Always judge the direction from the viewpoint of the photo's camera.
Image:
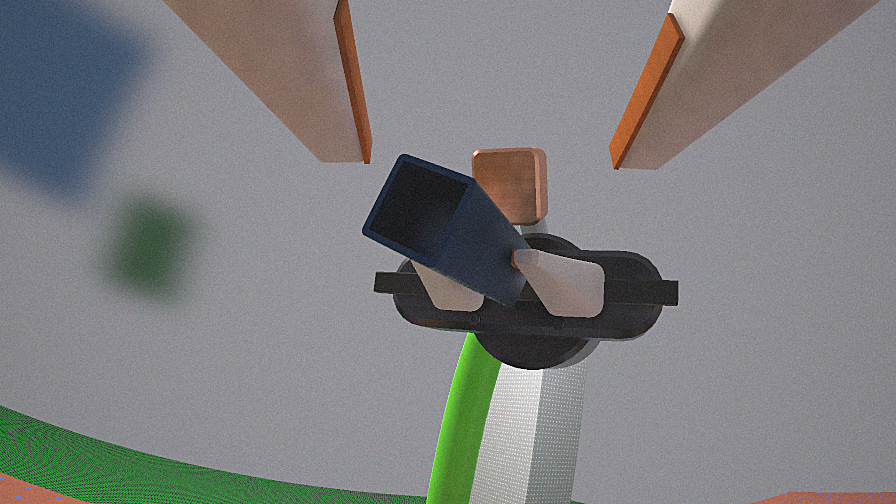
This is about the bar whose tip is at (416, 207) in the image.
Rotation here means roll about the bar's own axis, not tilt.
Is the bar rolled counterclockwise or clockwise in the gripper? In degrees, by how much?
Clockwise, 22°
